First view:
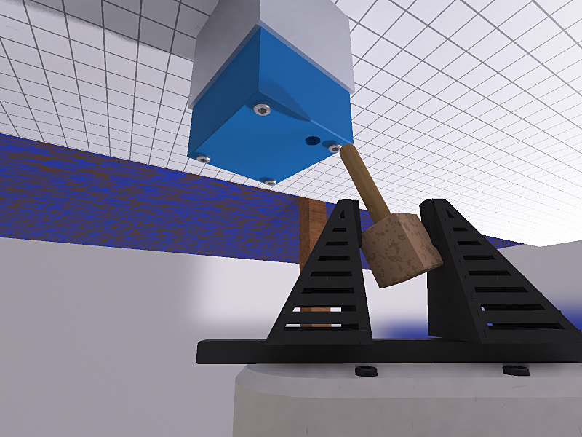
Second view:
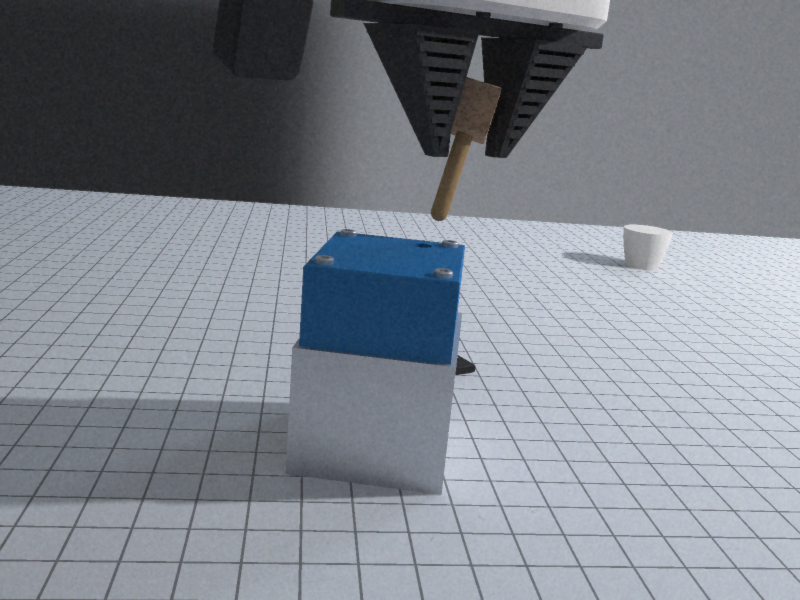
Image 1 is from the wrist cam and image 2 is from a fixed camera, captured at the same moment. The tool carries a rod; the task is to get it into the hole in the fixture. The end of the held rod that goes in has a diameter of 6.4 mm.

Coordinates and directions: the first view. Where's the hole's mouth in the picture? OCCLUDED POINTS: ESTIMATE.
(312, 141)

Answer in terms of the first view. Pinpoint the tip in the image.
(344, 145)

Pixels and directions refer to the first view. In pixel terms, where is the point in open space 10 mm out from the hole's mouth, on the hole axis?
(313, 162)

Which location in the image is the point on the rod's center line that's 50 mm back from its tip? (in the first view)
(409, 268)

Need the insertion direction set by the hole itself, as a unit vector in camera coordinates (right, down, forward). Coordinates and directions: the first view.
[0.00, -0.95, 0.31]

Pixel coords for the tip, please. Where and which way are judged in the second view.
(436, 220)

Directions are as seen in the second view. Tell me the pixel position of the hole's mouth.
(422, 245)

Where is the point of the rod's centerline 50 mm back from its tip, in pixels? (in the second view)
(478, 93)

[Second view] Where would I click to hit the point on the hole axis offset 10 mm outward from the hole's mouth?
(425, 218)

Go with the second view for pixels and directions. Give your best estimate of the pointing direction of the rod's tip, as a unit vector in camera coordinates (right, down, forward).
[-0.31, 0.95, 0.01]

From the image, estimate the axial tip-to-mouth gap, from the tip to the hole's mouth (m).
0.0071 m

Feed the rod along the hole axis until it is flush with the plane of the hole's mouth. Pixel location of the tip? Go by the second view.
(434, 239)

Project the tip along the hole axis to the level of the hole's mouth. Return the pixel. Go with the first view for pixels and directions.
(343, 129)

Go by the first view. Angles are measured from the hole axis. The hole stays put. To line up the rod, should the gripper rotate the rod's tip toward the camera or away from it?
Rotate the tip 2° toward the camera.

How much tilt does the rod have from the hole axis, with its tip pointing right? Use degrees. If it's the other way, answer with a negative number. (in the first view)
-20

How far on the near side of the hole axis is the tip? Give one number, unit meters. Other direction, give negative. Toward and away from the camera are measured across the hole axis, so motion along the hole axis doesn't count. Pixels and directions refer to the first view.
0.0060

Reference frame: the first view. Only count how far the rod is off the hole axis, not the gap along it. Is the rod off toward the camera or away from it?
toward

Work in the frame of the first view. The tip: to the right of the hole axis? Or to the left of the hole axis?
Right

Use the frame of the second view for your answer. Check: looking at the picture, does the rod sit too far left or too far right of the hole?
Too far right

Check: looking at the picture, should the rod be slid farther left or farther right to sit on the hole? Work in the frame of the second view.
Farther left

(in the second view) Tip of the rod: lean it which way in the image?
Right
